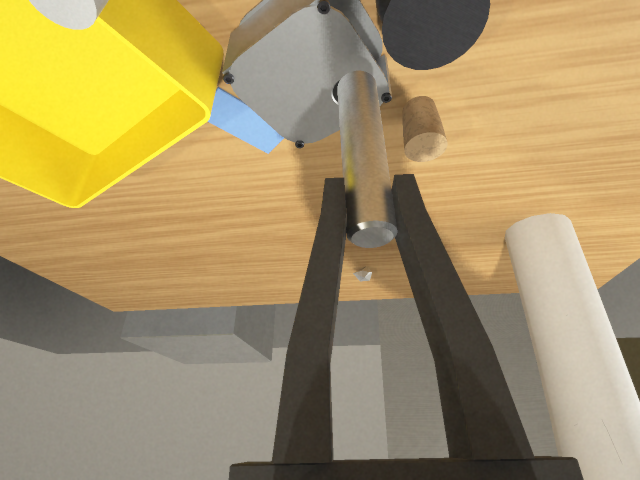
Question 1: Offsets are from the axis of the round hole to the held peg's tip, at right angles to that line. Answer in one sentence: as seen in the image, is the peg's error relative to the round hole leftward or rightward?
Its error is rightward.
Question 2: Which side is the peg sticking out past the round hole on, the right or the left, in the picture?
right
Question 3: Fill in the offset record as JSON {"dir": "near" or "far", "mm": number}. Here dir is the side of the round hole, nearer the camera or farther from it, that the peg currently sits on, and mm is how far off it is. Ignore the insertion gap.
{"dir": "near", "mm": 18.6}
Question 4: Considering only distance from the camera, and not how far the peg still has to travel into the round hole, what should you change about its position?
Move it farther from the camera
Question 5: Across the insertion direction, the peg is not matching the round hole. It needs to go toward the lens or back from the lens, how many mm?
Back from the lens, 18.6 mm.
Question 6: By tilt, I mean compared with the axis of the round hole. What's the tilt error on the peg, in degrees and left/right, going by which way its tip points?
1.6° left
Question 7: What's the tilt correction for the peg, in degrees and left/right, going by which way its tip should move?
1.6° right
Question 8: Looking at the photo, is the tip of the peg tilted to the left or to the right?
To the left.
